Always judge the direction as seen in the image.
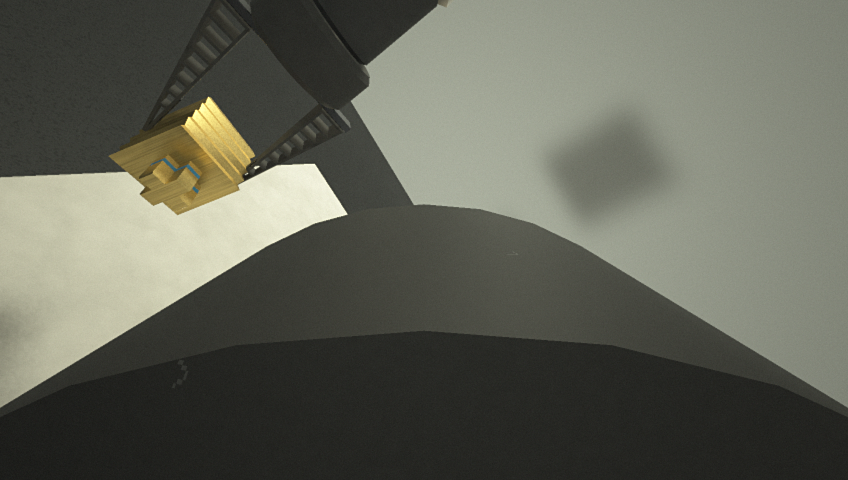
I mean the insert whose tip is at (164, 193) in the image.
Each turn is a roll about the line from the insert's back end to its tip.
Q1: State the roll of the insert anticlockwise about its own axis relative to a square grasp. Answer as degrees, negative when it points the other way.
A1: -15
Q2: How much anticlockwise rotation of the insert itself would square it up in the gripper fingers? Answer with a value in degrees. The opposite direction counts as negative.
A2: 15
